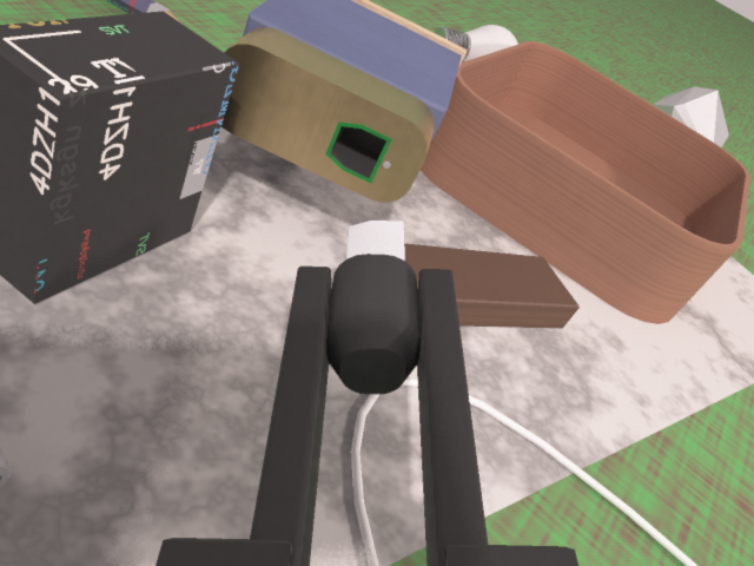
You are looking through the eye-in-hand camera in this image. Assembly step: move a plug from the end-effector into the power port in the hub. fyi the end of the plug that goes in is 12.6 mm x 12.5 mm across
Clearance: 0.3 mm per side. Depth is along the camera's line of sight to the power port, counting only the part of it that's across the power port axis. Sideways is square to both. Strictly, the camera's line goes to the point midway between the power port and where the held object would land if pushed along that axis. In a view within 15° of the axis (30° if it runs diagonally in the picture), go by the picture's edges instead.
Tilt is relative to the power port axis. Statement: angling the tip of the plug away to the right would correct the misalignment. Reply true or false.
true
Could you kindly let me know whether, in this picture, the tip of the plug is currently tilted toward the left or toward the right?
The tip is tilted toward the left.
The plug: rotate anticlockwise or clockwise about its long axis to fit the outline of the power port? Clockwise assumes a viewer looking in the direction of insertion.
clockwise
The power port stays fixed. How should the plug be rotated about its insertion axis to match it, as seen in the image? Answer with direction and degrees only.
clockwise 22 degrees
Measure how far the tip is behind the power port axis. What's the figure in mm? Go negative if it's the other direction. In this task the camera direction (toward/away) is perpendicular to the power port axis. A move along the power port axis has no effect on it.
1.6
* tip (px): (375, 242)
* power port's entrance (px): (356, 150)
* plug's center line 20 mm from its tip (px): (374, 294)
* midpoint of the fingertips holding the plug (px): (374, 299)
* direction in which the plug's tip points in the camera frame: [0.01, -0.61, 0.79]
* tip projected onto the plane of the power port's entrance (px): (399, 174)
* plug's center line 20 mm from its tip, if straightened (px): (359, 289)
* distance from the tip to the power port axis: 13.9 mm
